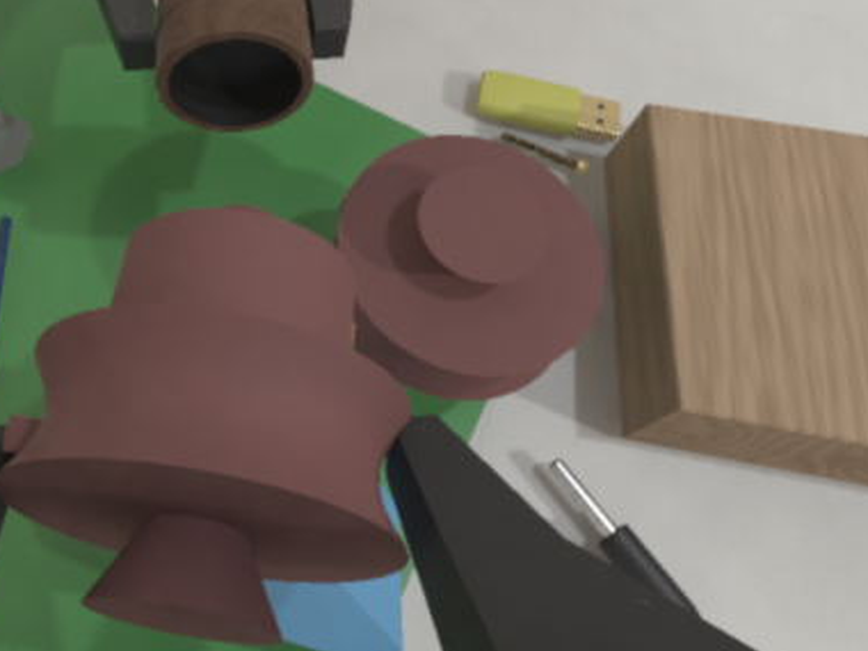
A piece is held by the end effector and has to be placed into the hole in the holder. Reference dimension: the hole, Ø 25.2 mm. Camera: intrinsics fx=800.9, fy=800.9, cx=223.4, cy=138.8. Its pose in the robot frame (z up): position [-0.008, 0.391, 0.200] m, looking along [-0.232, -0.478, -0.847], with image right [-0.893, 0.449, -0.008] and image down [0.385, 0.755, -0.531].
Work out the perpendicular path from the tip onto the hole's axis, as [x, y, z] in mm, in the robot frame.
[0.7, -0.5, 1.8]

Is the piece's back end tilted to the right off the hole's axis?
no

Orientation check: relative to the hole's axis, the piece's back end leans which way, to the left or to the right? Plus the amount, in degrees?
10 degrees left

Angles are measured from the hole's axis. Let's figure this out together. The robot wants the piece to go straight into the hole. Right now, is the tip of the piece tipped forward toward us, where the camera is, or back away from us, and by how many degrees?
Back away from us, 2 degrees.

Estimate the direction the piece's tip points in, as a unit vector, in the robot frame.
[-0.58, -0.81, -0.11]

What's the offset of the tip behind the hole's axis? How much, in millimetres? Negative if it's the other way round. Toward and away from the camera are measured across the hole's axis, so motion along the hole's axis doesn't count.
+1.8

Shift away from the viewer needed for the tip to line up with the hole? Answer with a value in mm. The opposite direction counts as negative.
-1.8

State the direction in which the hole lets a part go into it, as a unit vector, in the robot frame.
[-0.42, -0.90, -0.08]

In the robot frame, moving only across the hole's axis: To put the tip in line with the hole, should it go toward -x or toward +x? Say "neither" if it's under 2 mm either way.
neither
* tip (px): (246, 226)
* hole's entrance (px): (234, 85)
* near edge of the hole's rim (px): (232, 39)
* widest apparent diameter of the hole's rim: 135 px
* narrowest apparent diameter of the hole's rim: 87 px
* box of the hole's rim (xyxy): [167, 39, 302, 126]
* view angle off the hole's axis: 50 degrees
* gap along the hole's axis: 29.3 mm
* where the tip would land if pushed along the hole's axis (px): (239, 91)
